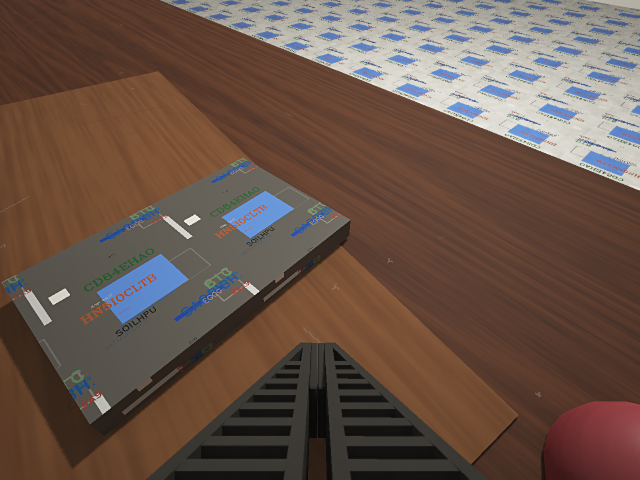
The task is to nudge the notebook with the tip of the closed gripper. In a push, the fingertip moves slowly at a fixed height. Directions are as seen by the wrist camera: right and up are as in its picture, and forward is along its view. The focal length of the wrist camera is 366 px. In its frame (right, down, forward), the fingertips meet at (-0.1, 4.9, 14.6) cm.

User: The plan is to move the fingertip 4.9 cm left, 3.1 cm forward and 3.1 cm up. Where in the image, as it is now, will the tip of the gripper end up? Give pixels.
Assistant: (215, 275)

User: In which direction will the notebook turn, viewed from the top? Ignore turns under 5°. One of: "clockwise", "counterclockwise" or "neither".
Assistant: neither
